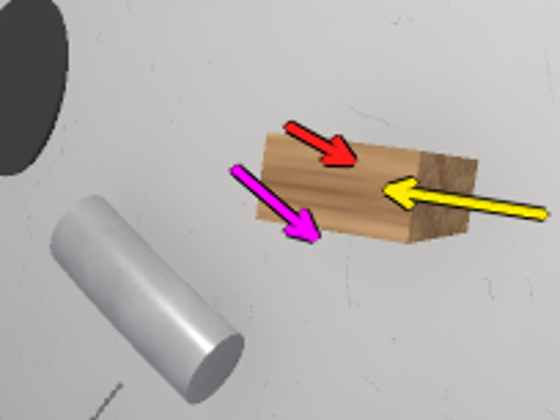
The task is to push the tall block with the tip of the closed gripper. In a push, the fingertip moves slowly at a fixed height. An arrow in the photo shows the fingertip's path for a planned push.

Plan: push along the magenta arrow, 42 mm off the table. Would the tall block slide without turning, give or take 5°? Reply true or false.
false
